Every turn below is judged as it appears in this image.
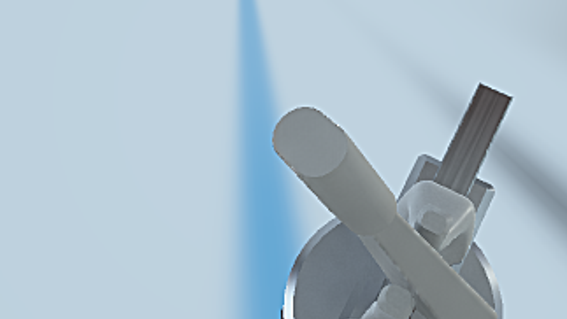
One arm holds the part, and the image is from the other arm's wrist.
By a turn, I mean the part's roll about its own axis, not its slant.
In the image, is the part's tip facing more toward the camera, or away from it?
toward

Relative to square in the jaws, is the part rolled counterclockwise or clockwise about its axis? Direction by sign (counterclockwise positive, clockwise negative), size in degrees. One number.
-19

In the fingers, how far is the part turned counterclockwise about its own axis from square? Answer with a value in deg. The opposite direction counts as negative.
-19
